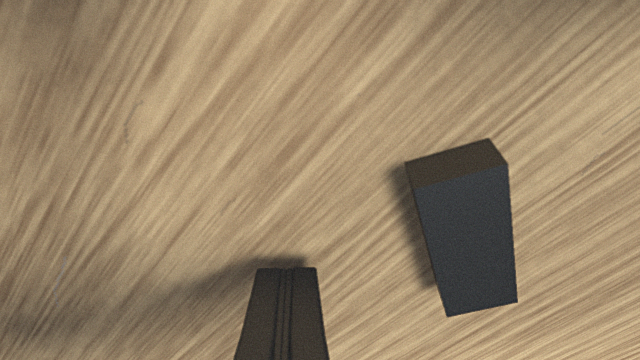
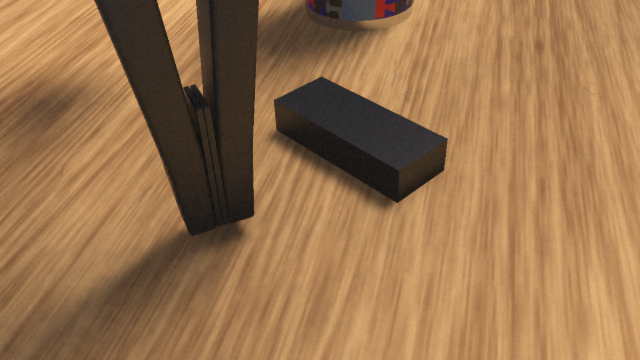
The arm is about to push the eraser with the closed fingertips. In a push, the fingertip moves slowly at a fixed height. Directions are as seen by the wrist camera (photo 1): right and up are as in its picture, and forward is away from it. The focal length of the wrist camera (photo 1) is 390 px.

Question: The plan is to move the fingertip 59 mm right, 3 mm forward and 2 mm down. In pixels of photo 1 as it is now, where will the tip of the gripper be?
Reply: [466, 283]

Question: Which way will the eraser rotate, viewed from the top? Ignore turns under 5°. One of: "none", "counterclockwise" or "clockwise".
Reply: counterclockwise

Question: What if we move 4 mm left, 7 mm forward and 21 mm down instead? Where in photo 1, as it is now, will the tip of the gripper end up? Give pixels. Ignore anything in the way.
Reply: [278, 337]
